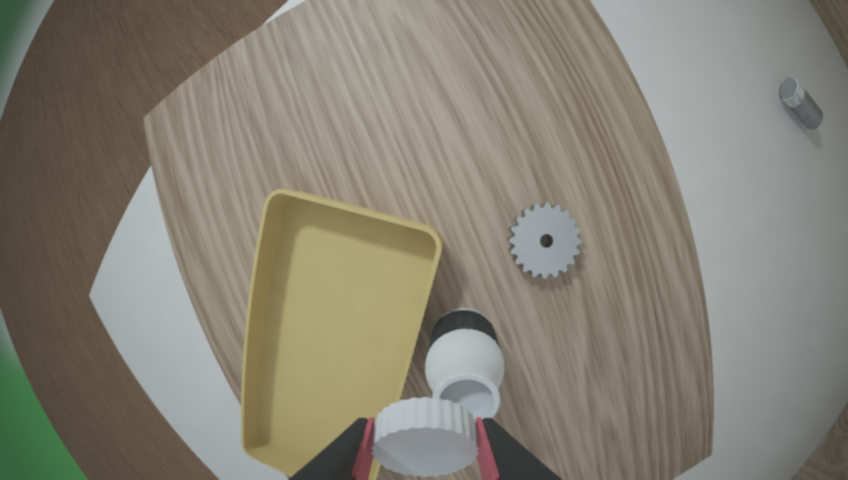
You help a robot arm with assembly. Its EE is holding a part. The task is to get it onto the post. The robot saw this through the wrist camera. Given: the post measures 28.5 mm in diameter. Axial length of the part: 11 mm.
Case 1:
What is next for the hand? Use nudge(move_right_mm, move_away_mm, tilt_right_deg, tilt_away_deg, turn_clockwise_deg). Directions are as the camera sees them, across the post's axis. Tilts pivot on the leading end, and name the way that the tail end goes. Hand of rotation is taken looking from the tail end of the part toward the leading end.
nudge(14.7, 6.7, -5, -20, 0)
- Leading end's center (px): x=425, y=427
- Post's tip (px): x=466, y=403
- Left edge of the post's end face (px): x=433, y=402
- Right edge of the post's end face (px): x=498, y=403
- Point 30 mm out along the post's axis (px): x=467, y=447
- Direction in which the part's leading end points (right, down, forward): [0.00, -0.42, 0.91]
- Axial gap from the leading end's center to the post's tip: 28.1 mm
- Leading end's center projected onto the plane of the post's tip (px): x=431, y=388
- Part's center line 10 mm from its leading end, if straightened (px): x=422, y=445
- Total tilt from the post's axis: 21°
